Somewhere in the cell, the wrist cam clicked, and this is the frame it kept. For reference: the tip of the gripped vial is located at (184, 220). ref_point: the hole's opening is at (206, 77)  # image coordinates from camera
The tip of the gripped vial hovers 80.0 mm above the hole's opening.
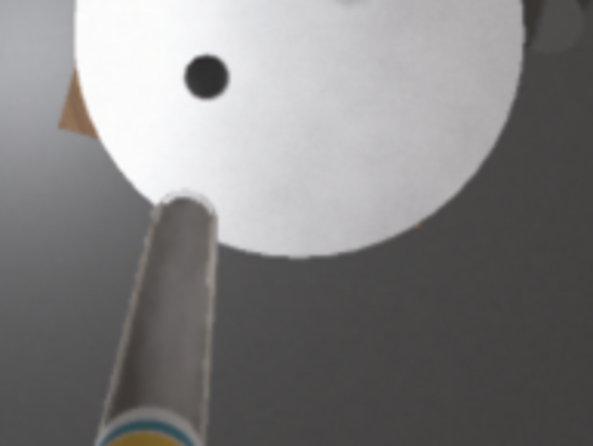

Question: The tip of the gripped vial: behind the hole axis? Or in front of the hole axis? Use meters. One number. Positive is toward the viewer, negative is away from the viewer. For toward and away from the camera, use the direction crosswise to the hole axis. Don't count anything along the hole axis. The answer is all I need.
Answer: 0.0000
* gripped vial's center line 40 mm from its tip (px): (160, 382)
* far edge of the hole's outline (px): (203, 99)
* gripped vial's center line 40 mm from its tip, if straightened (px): (160, 383)
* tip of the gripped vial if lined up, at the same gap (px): (185, 220)
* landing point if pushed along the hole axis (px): (205, 77)
